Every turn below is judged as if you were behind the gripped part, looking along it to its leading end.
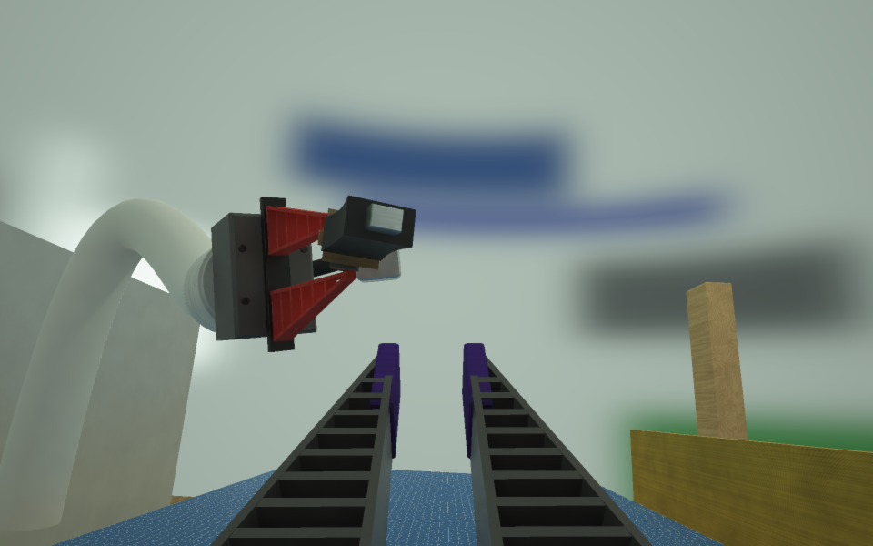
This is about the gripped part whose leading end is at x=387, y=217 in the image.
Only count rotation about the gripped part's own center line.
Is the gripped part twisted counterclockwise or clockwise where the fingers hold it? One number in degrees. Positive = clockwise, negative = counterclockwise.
-11
